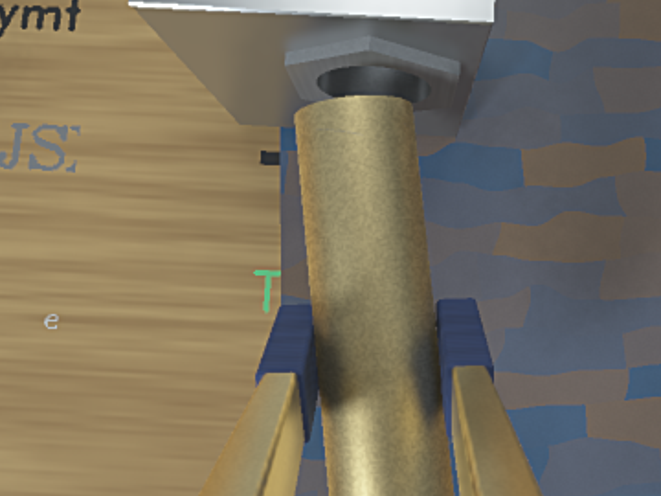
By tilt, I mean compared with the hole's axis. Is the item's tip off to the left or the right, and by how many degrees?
The left, 9.6°
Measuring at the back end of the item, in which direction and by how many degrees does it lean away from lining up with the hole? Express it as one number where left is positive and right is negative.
-9.6°
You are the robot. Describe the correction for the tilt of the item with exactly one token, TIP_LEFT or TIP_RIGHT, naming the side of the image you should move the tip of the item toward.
TIP_RIGHT
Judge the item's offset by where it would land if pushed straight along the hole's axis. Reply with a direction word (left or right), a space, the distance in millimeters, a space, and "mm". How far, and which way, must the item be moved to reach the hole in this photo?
right 4.7 mm
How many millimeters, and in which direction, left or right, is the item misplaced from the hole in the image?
4.7 mm, left
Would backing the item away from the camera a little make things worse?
No
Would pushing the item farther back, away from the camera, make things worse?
No
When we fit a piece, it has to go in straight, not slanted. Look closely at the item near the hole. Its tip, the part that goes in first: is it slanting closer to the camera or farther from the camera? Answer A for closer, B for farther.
A
